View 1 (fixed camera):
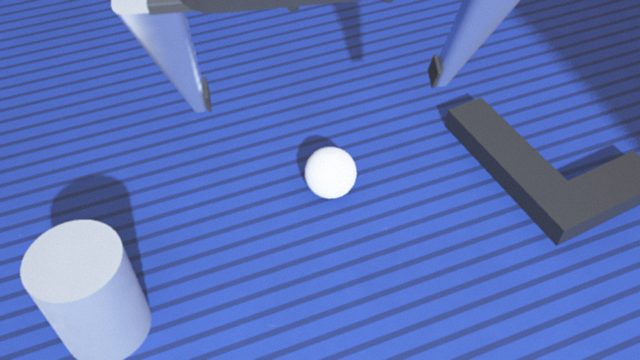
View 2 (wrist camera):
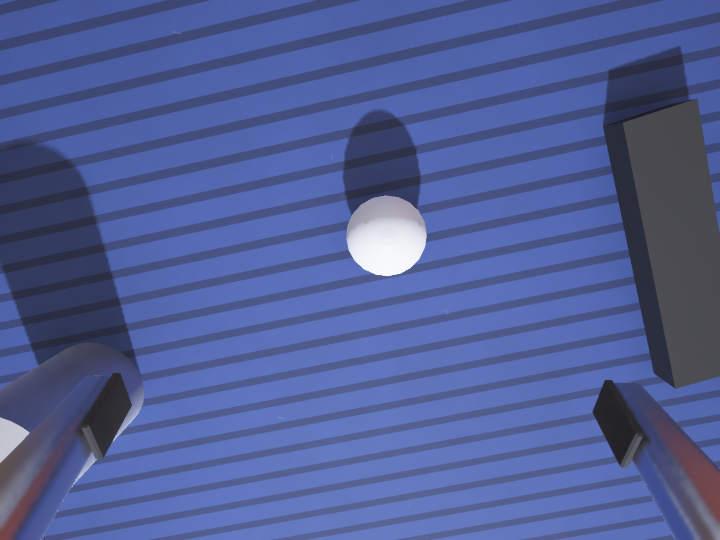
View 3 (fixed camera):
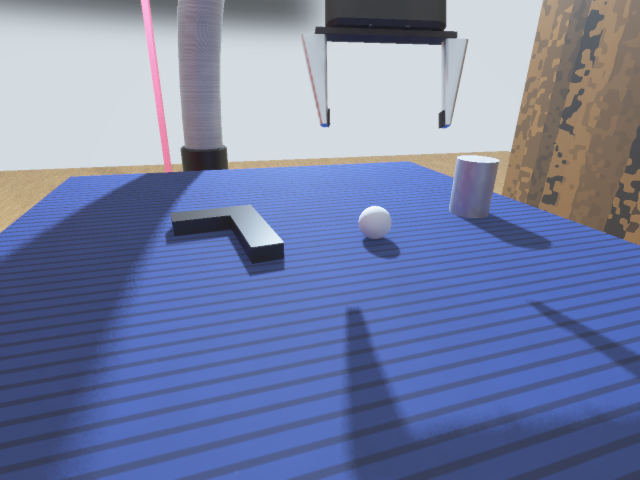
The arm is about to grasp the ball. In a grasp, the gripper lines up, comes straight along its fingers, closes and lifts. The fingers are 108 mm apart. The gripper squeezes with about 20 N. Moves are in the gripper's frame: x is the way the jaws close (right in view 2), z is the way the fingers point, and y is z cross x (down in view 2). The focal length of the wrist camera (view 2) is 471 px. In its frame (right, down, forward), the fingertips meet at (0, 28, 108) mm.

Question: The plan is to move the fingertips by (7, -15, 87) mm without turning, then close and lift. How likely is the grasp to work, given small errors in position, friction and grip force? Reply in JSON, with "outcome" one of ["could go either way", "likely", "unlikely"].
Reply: {"outcome": "unlikely"}
